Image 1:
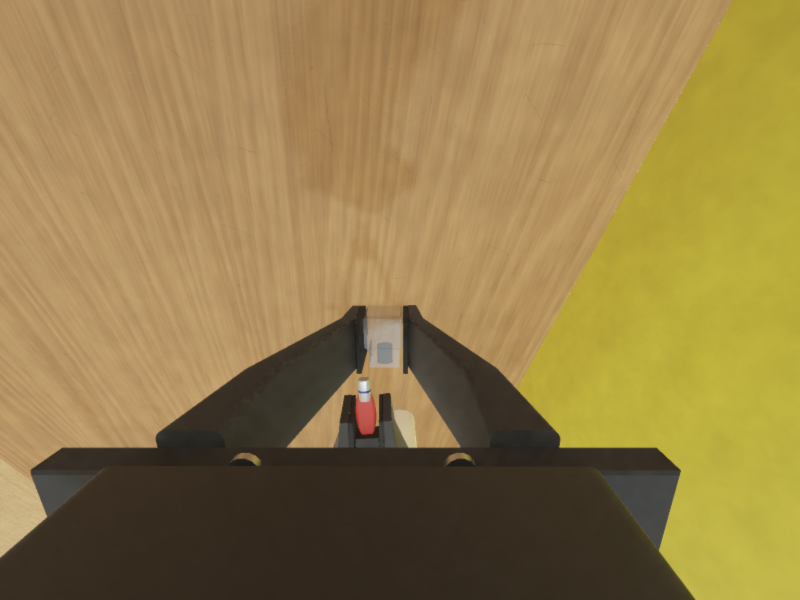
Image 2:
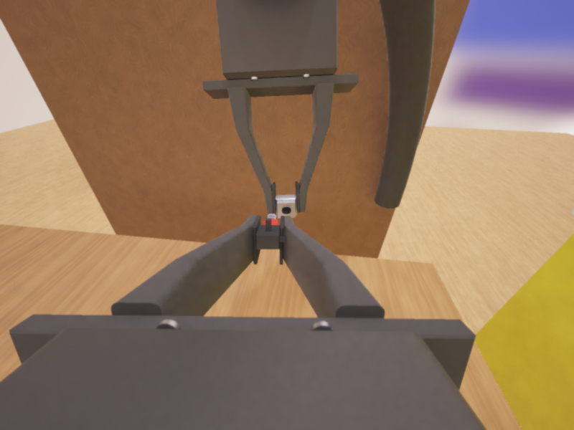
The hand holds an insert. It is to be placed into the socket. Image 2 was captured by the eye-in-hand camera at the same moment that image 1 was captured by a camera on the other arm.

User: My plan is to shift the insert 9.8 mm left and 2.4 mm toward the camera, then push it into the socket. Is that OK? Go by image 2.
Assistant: Not yet. That move goes the wrong way. Turn the insert 4° counterclockwise, as seen from its back end. Shift the insert 9.8 mm right and 2.4 mm toward the camera. Then push it straight in.

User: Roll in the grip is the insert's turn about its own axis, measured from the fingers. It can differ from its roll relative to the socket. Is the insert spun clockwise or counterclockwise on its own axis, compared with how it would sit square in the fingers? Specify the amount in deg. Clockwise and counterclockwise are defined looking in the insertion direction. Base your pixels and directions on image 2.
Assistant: Can't tell exactly from this view: somewhere between 24° clockwise and 7° counterclockwise. A closer look or another angle would help.

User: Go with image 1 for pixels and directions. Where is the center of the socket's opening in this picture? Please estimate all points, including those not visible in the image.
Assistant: (385, 360)

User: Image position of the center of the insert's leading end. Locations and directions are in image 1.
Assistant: (363, 379)

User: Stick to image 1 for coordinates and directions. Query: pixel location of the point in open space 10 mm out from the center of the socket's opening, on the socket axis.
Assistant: (385, 380)

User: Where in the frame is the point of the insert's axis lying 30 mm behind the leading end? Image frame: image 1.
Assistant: (367, 432)

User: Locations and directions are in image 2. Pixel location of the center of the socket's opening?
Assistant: (286, 210)

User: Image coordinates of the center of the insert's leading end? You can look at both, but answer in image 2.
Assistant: (271, 216)

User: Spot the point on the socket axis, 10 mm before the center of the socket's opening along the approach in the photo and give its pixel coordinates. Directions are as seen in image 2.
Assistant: (286, 214)

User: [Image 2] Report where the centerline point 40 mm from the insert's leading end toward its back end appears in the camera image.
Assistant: (268, 238)

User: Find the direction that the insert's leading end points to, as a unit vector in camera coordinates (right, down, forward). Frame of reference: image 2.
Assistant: [-0.02, -0.28, 0.96]

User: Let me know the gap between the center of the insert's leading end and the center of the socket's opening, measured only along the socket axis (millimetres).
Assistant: 10.0 mm

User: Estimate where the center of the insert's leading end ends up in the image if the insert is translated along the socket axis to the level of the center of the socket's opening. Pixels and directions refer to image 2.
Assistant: (272, 212)

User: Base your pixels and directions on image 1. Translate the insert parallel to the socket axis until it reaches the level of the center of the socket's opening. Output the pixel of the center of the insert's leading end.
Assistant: (362, 359)
